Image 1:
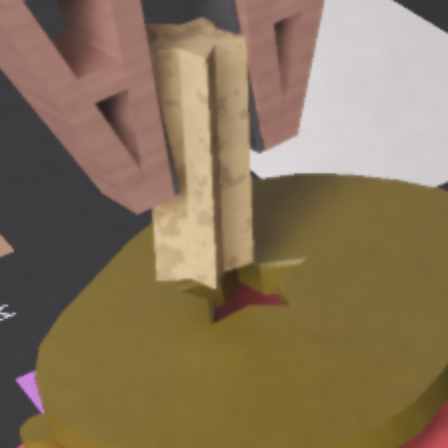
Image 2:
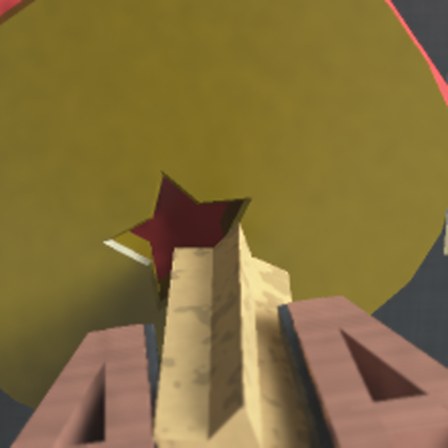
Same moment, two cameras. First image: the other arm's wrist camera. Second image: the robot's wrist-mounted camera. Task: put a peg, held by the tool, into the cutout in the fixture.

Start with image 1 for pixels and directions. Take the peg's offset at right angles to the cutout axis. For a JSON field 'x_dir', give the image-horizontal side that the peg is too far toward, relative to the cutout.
left
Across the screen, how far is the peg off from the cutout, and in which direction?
4 mm to the left
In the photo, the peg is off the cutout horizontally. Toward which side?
The left side
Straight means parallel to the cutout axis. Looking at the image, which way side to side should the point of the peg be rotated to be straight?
Right
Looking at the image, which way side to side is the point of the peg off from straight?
Left
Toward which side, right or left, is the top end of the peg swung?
right
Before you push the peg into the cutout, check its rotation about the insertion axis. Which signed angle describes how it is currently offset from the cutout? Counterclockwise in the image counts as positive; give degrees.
-27.2°
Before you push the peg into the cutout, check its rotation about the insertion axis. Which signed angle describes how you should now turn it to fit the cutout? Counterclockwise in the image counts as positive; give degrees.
+27.2°
